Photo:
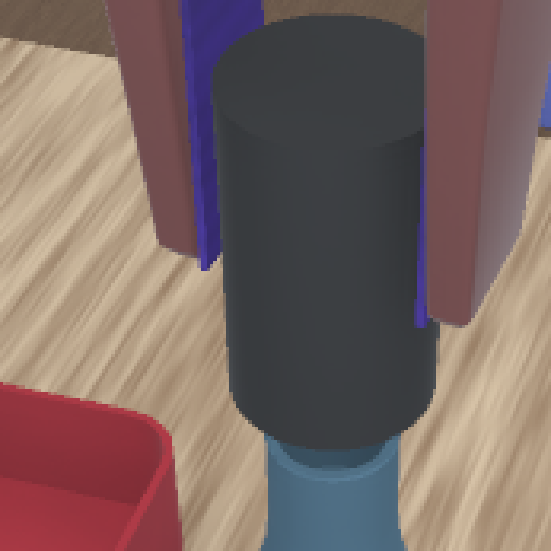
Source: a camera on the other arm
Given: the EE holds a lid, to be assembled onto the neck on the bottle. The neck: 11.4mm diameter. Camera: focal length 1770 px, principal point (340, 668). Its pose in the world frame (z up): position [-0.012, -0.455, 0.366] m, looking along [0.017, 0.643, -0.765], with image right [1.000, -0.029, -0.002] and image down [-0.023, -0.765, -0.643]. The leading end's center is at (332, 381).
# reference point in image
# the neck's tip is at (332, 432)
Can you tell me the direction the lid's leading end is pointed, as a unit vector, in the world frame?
[-0.01, 0.01, -1.00]

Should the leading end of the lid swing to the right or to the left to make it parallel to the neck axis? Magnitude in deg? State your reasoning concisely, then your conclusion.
Leading end at (332, 381)
20 mm back along its center line: (332, 173)
If it were straight, that would be at (331, 173)
The difference has a component of 1.1 px to the right
At about 13.72 px/mm, that's 1.1 / 13.72 = 0.1 mm
Its rear end leans asin(0.1 / 20) = 0° that way
Answer: 0°

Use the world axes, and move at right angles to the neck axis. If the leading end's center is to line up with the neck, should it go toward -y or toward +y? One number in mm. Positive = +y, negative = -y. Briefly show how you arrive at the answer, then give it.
Move to the right ≈ 0.0 mm, along [1.00, -0.02, 0.00]
Move further from the camera ≈ 0.0 mm, along [0.02, 1.00, 0.01]
y: 0.0 × -0.02 + 0.0 × 1.0 = 0.0 mm
Answer: 0.0

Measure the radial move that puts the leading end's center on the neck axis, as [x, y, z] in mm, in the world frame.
[0.0, 0.0, 0.0]

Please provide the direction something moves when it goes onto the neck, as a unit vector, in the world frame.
[0.00, 0.01, -1.00]

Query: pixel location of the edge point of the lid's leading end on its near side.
(332, 453)

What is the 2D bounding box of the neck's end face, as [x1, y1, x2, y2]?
[265, 386, 400, 479]

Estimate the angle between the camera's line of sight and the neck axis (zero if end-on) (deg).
47°

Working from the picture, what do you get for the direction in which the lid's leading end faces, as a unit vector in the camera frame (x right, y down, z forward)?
[0.00, 0.63, 0.77]

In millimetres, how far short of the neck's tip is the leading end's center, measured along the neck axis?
5.6 mm
